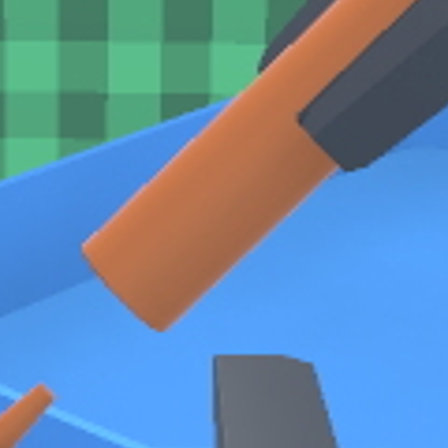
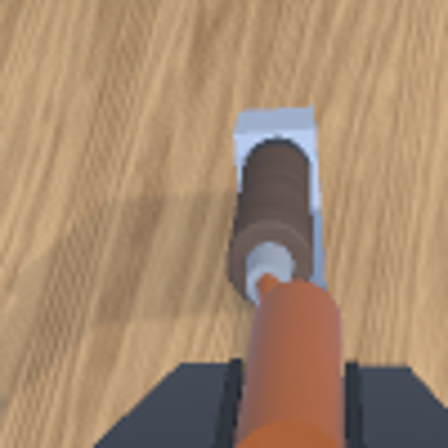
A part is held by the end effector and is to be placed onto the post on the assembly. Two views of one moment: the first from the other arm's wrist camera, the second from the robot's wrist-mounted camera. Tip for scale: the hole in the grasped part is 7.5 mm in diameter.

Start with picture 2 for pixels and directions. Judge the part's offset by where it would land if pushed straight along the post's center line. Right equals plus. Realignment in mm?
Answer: -4.1 mm
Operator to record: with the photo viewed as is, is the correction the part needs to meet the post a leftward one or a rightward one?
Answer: Leftward
